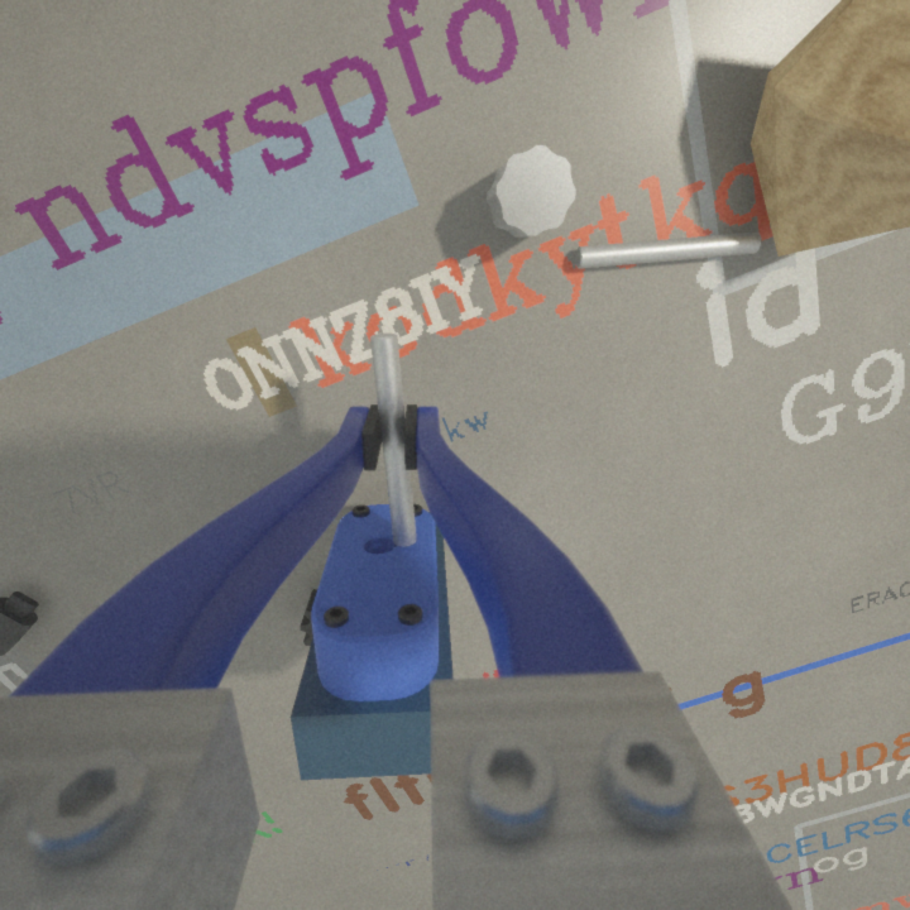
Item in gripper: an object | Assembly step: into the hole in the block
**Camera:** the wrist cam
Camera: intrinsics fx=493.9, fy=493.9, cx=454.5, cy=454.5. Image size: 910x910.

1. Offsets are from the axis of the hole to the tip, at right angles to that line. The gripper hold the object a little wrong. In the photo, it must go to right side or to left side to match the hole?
Left side
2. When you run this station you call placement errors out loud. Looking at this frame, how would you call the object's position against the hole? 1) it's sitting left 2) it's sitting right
2
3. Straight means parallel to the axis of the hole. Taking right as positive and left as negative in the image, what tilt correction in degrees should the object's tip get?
-4°
